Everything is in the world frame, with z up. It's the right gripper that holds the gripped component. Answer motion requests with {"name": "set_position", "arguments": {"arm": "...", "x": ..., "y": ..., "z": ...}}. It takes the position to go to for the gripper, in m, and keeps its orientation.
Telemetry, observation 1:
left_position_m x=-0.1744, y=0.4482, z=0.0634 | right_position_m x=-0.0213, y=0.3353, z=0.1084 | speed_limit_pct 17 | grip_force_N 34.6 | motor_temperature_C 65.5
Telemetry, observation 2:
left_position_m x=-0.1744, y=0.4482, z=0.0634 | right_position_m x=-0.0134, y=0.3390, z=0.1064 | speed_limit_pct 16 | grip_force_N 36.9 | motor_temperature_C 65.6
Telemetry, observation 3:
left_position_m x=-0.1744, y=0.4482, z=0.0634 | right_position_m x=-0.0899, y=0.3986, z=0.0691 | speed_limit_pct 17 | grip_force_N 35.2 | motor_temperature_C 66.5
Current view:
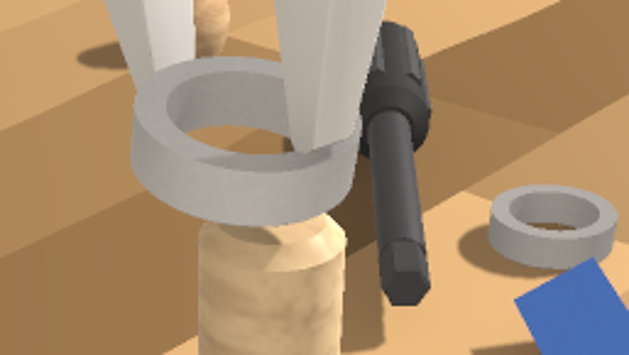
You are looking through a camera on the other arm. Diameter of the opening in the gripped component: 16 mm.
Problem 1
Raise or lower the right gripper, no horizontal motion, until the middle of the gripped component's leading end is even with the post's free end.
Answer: {"name": "set_position", "arguments": {"arm": "right", "x": -0.0899, "y": 0.3986, "z": 0.0622}}
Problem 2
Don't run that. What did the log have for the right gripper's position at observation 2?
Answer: x=-0.0134, y=0.3390, z=0.1064
